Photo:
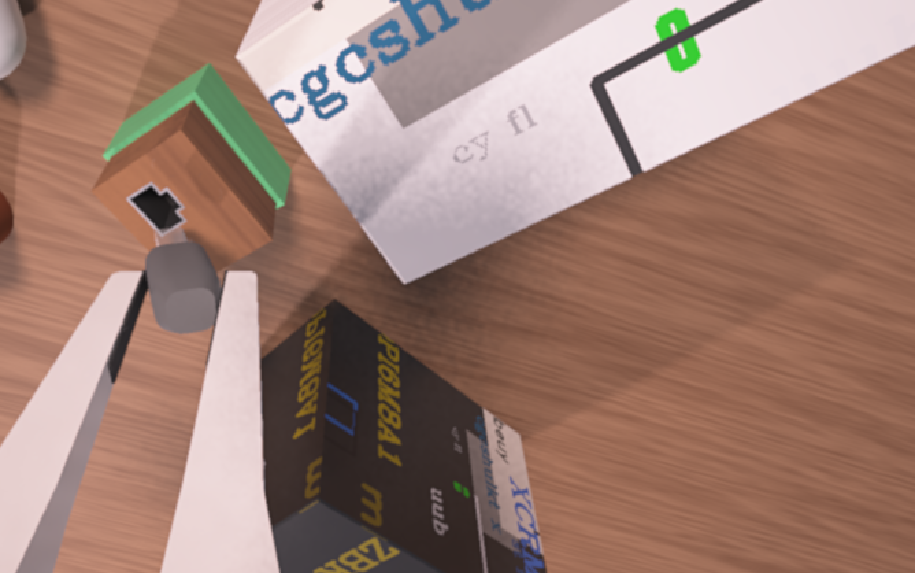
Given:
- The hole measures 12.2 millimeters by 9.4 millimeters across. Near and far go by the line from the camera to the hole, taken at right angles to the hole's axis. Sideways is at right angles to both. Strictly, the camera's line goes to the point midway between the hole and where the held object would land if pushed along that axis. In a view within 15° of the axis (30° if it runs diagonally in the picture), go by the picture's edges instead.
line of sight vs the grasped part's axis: 19°
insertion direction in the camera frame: [0.00, -0.57, 0.82]

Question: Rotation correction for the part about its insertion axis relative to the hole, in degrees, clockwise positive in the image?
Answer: -34

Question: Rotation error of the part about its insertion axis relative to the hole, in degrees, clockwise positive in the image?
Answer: +34
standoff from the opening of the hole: 8.8 mm

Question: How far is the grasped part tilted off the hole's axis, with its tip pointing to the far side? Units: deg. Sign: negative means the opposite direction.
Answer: 19

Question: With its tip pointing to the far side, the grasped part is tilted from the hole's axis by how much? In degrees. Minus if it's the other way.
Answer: 19

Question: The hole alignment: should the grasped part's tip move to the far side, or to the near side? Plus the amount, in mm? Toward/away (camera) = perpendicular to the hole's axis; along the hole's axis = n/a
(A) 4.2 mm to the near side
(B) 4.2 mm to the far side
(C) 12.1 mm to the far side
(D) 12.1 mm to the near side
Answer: A
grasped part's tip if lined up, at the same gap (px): (149, 227)
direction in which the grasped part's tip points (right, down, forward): [-0.30, -0.35, 0.89]
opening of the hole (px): (156, 209)
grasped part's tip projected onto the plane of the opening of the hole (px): (176, 231)

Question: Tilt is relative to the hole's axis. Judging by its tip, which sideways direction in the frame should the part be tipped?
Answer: Right

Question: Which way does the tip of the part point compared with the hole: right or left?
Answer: Left
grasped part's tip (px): (170, 250)
